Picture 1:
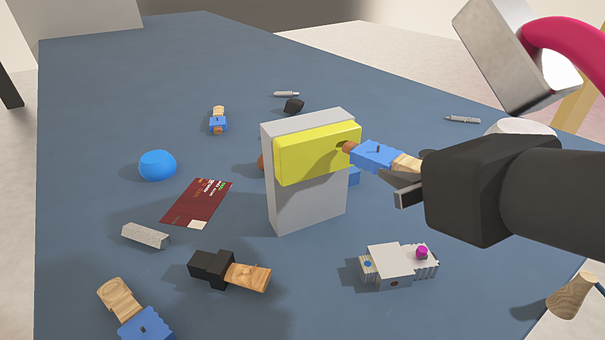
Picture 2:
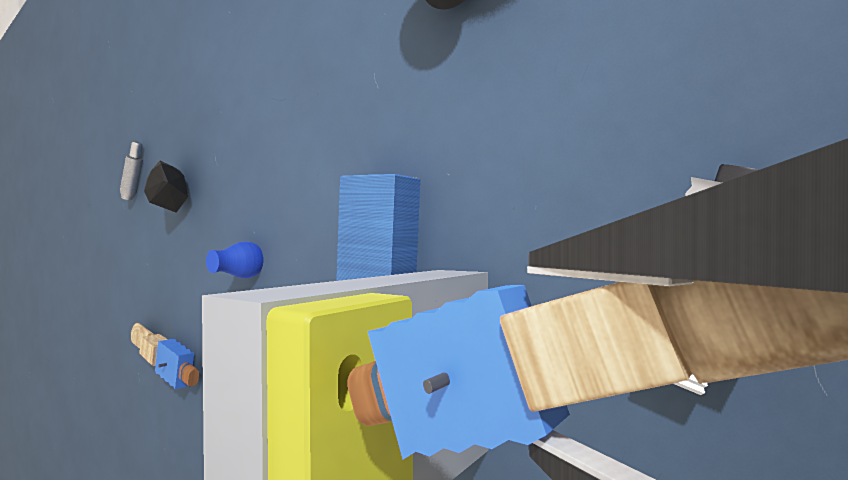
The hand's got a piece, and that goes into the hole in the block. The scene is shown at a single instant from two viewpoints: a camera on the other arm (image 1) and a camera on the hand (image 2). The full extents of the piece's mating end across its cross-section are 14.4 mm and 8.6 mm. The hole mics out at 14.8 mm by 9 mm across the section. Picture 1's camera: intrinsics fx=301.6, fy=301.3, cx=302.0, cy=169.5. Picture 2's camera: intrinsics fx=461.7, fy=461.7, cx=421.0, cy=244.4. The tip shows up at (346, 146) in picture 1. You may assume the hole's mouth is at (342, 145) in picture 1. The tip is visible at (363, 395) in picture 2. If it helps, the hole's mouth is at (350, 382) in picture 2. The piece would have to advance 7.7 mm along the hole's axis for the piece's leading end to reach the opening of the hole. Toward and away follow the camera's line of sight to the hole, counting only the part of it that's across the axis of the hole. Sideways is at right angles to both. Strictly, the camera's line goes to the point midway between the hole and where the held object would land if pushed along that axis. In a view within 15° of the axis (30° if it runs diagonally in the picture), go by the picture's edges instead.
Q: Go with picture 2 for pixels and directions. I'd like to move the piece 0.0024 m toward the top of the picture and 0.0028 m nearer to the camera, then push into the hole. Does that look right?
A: Not yet. That move goes the wrong way. Swing the piece's tail end 18° toward the bottom of the picture and 11° further from the camera, pivoting on its tip. Shift the piece 0.0024 m toward the top of the picture and 0.0028 m further from the camera. Then guide it straight in.
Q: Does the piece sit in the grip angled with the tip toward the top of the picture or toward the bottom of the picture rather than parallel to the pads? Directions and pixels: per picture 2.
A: Down
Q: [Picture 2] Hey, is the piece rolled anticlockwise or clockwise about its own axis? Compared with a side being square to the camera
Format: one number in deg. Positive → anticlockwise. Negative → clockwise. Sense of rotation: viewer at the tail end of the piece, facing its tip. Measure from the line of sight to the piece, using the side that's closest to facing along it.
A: +6
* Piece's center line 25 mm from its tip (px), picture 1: (370, 155)
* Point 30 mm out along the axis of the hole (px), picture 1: (361, 161)
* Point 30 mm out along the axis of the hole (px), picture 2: (447, 406)
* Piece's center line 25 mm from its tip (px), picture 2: (440, 377)
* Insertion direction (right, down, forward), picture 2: [-0.81, -0.01, 0.58]
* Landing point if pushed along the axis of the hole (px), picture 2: (341, 390)
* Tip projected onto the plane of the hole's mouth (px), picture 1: (341, 142)
